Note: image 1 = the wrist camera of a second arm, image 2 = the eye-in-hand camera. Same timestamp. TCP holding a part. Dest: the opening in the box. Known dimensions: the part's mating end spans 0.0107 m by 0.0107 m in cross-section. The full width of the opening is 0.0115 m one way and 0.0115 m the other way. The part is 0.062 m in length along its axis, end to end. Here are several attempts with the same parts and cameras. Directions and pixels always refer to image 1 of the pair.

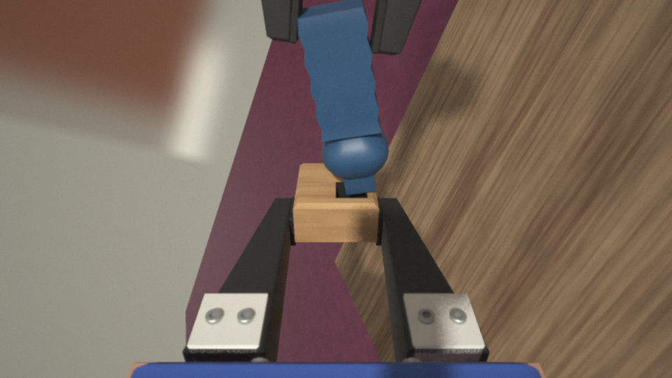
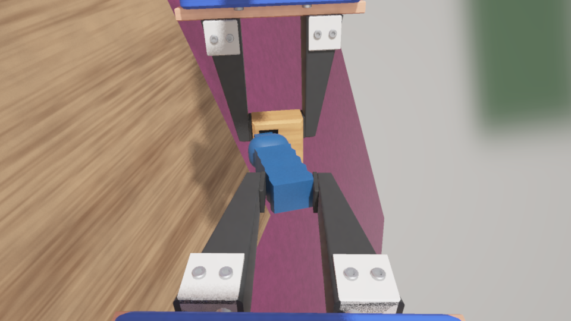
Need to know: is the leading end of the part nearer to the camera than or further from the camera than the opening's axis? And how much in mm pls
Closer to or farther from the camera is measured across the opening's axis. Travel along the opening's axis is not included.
1 mm further
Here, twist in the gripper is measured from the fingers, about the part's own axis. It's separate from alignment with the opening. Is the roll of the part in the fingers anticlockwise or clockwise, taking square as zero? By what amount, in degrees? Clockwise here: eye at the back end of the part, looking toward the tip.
1° anticlockwise
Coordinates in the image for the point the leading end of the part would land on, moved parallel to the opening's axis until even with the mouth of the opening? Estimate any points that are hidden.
[360, 188]
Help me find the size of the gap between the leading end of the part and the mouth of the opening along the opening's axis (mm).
1

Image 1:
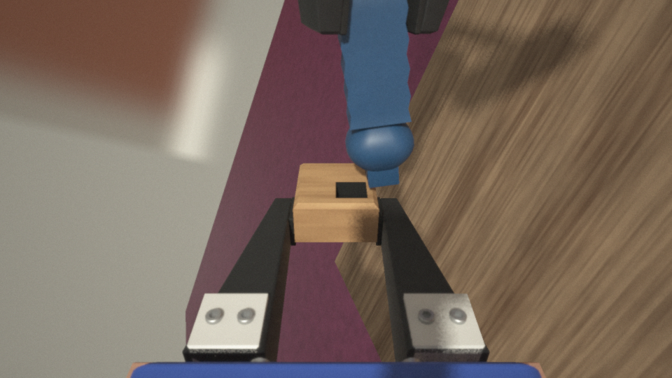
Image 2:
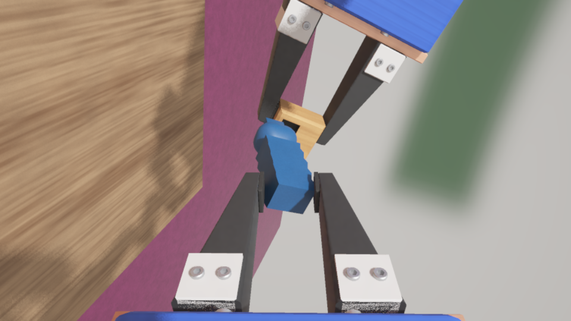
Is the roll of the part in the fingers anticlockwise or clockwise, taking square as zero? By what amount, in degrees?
23° clockwise
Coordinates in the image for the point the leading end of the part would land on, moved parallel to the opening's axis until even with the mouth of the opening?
[381, 189]
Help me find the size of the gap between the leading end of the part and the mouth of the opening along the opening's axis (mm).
5

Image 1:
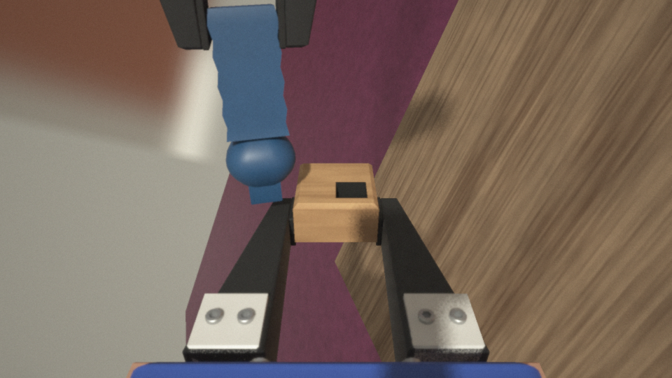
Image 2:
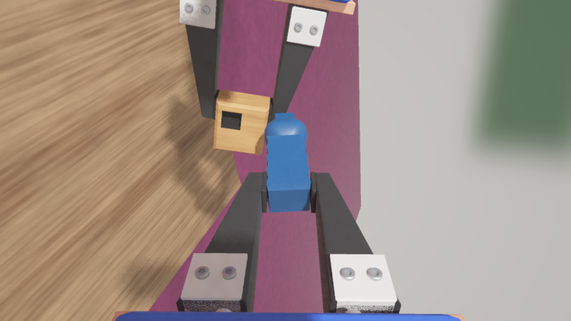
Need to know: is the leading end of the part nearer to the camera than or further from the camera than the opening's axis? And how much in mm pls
4 mm nearer
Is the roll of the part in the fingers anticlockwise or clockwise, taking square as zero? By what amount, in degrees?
2° anticlockwise
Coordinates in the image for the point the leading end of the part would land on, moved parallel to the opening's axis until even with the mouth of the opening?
[266, 198]
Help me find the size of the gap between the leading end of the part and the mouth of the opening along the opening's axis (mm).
1

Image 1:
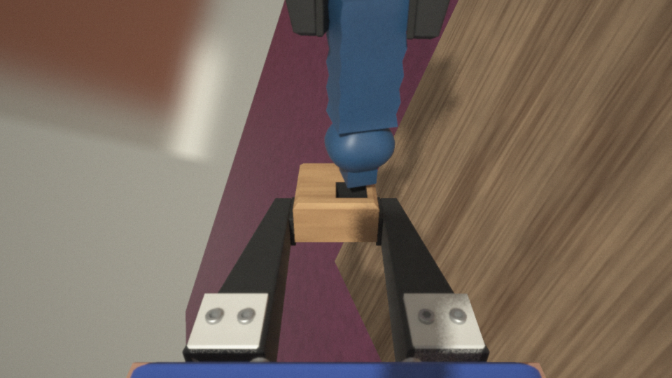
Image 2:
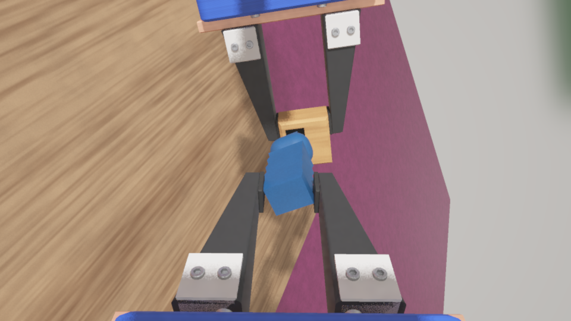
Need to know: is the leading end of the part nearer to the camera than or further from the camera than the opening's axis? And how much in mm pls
0 mm
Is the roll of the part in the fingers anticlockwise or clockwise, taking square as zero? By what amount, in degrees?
23° anticlockwise
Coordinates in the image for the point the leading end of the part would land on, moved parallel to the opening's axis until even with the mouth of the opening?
[357, 189]
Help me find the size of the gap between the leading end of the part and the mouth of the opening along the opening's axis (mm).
5

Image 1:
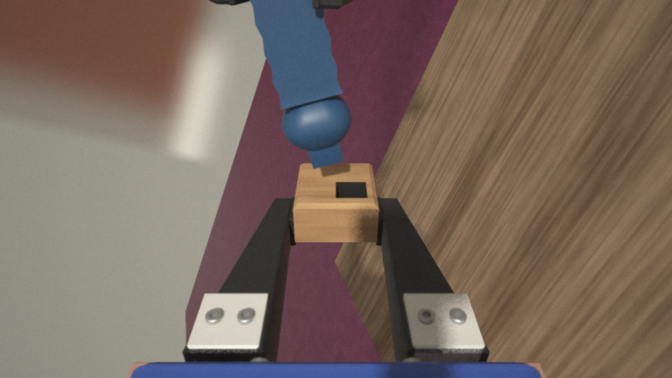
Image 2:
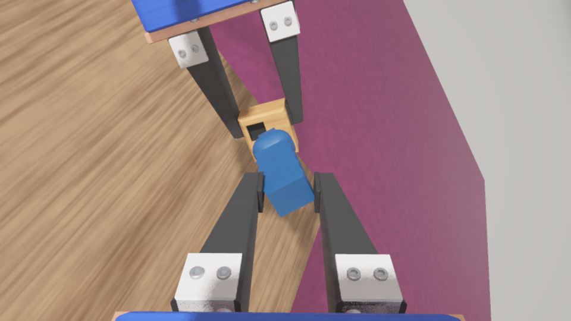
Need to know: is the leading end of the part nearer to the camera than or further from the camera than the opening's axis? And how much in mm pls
0 mm
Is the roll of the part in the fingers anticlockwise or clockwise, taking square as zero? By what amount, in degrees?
25° anticlockwise
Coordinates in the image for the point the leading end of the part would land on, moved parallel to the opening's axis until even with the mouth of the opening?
[326, 189]
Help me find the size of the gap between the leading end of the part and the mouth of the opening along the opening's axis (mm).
13
